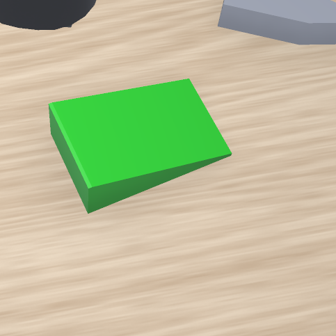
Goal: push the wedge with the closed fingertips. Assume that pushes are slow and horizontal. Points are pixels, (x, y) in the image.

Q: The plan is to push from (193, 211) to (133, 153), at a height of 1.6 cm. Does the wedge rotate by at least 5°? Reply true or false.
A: false
